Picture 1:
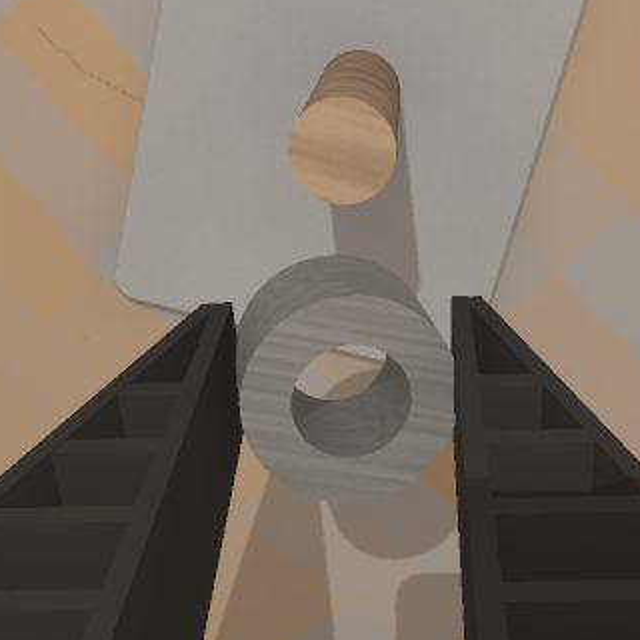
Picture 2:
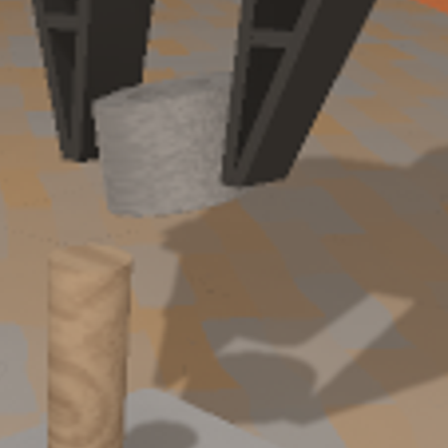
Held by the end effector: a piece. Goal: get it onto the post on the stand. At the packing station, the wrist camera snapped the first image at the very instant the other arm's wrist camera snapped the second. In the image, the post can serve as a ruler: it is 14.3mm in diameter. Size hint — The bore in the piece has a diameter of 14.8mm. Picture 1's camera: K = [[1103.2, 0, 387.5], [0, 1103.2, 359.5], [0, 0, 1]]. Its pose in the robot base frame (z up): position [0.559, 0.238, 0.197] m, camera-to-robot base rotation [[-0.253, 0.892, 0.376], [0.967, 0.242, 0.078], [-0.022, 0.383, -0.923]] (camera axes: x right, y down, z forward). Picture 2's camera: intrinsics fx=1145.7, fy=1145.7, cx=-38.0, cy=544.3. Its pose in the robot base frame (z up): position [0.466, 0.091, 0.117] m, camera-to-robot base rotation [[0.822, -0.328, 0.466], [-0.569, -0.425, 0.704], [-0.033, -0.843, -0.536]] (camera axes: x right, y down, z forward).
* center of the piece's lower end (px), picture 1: (333, 350)
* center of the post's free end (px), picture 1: (342, 151)
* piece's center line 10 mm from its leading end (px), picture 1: (342, 376)
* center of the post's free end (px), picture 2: (90, 257)
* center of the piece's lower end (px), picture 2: (181, 196)
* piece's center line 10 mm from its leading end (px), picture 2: (174, 140)
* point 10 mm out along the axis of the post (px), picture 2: (91, 199)
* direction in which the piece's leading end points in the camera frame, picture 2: [0.20, 0.87, 0.45]
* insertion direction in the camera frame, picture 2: [0.03, 0.84, 0.54]
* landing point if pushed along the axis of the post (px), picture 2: (179, 221)
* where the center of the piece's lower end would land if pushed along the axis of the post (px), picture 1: (335, 338)
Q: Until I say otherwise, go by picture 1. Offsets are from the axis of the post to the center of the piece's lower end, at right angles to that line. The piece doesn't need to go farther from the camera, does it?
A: No, it doesn't.
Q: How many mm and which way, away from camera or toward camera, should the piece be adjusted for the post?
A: 26.1 mm toward the camera.
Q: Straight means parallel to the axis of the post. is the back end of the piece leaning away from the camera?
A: no
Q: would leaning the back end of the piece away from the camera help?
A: yes
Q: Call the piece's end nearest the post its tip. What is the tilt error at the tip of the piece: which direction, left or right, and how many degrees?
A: Left, 10°
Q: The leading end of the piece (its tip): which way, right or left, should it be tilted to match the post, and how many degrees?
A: Right, 10°
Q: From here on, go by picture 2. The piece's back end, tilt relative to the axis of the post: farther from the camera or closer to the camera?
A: farther
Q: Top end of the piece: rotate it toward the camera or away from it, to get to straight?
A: Toward
